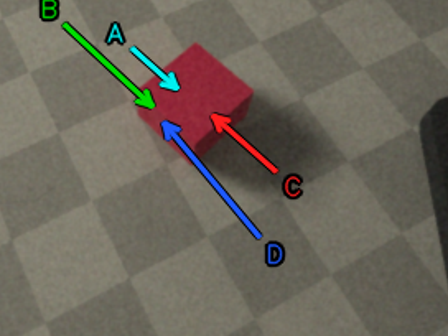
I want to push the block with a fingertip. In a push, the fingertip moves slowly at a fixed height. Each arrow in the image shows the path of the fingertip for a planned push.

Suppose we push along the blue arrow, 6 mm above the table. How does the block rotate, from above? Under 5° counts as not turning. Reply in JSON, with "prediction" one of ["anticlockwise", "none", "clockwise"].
{"prediction": "clockwise"}

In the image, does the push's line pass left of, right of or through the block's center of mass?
Left of it

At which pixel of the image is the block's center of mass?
(193, 103)
